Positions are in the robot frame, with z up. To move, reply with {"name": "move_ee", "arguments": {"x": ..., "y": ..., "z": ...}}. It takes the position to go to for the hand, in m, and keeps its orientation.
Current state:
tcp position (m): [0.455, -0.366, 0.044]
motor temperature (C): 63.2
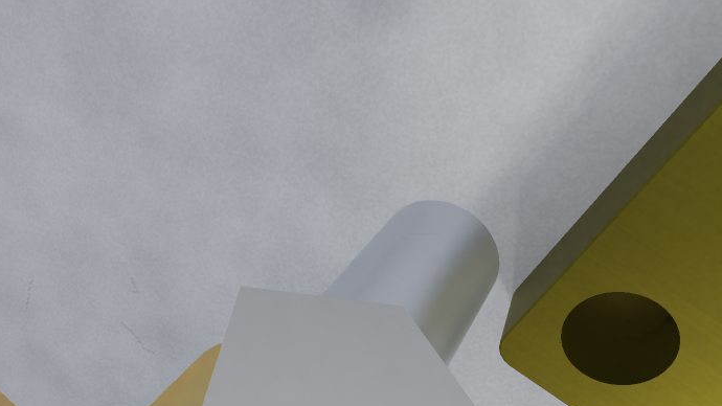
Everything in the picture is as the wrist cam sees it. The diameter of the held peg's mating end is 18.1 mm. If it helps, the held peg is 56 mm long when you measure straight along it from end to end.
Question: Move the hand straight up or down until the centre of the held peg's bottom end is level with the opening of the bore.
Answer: {"name": "move_ee", "arguments": {"x": 0.455, "y": -0.366, "z": 0.026}}
